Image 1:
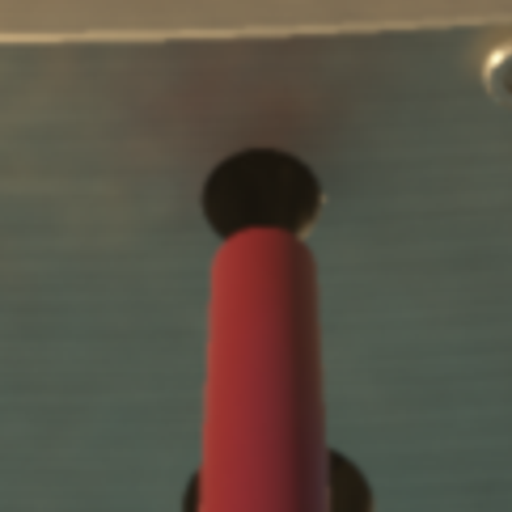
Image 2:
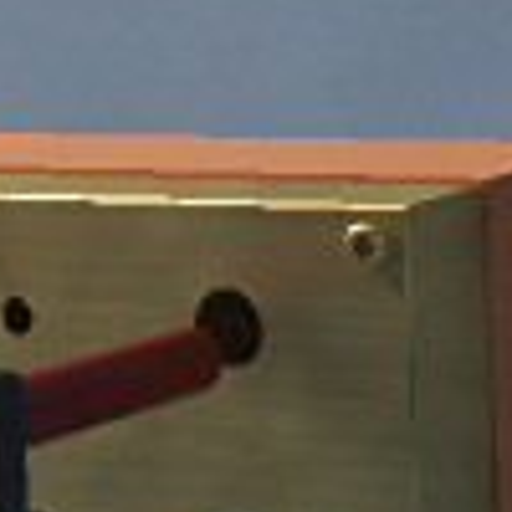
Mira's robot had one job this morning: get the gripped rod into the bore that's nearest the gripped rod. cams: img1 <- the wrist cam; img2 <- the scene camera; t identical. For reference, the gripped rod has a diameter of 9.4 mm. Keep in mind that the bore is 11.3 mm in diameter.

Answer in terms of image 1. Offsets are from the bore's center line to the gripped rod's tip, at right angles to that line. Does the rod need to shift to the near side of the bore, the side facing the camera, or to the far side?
near
